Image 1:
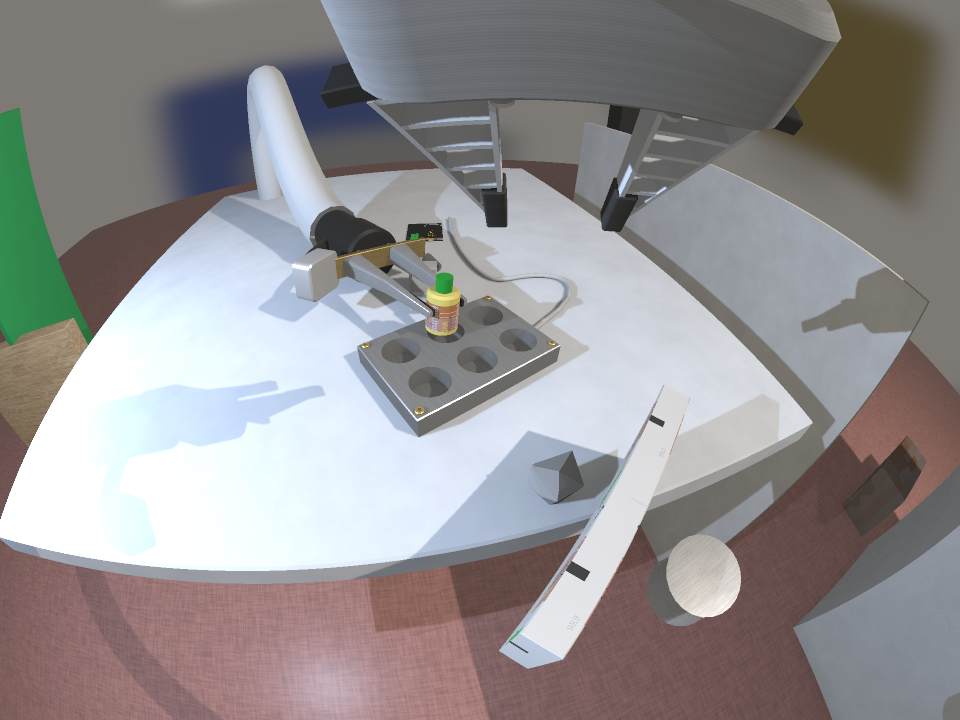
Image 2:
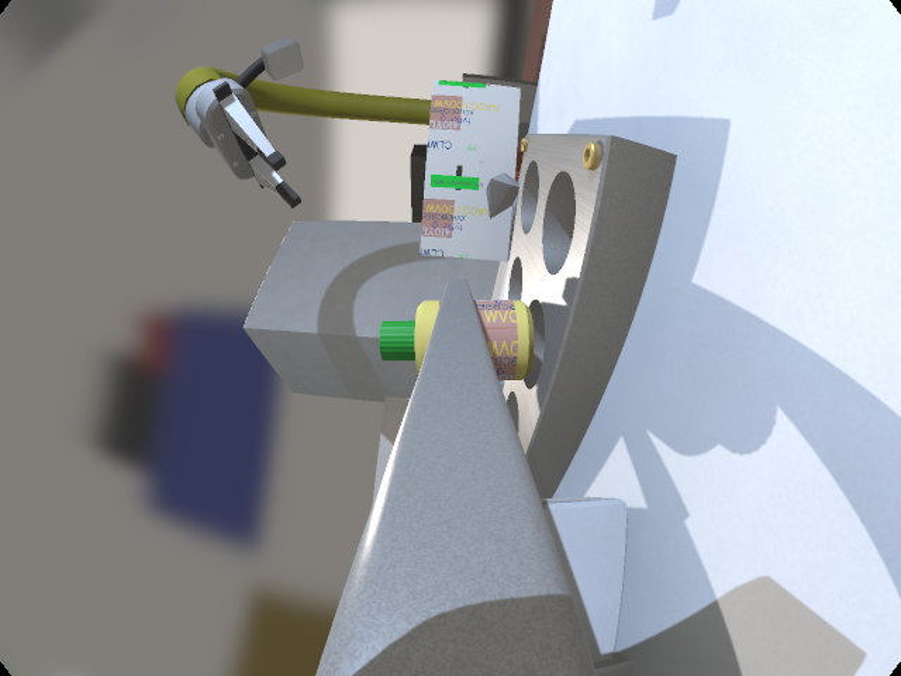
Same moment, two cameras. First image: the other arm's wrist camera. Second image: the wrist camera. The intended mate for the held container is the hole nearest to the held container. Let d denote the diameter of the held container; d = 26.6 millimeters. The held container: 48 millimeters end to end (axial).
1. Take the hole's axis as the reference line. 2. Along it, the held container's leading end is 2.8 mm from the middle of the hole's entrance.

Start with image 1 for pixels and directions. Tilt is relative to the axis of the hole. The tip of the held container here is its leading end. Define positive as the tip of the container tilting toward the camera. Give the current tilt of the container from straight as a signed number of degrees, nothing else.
3
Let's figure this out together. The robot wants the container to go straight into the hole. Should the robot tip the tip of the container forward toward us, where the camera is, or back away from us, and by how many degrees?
Back away from us, 3 degrees.
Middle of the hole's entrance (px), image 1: [445, 331]
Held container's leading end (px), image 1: [441, 328]
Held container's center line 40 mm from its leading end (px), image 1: [444, 285]
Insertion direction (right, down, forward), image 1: [-0.05, 0.76, 0.65]
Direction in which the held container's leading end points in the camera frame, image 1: [-0.11, 0.79, 0.61]
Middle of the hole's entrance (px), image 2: [531, 344]
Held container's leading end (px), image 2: [526, 340]
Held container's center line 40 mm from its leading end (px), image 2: [407, 340]
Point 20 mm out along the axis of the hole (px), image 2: [474, 340]
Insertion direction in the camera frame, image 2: [1.00, 0.07, 0.02]
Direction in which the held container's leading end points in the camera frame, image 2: [1.00, 0.00, -0.02]
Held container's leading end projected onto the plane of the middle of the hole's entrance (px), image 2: [534, 340]
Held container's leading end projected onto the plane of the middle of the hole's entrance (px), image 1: [441, 331]
